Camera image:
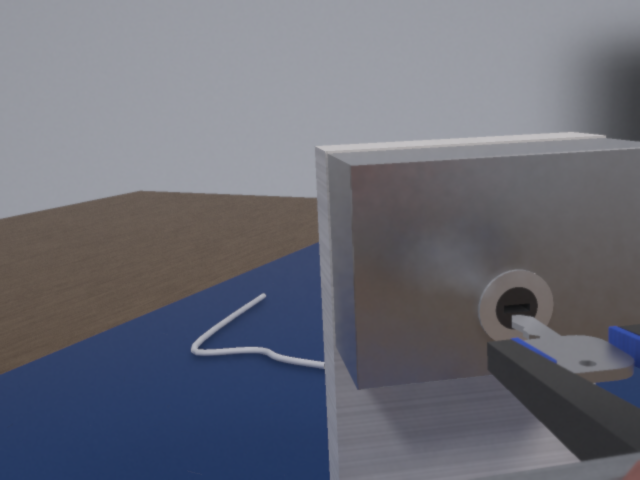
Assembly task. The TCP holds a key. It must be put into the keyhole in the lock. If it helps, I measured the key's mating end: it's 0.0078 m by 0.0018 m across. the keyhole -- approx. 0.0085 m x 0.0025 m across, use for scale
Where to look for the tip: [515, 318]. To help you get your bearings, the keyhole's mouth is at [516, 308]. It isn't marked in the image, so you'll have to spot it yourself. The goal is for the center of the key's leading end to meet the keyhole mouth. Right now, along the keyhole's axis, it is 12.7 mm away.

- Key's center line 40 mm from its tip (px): [585, 367]
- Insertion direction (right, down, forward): [-0.16, -0.21, 0.97]
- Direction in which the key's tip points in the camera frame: [-0.15, -0.19, 0.97]
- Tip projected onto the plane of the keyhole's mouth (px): [498, 305]

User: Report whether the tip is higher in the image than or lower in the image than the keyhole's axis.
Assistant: Higher

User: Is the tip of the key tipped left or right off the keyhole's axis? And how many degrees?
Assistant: 0°

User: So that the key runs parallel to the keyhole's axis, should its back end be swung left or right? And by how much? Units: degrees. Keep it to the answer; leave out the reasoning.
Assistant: 0°
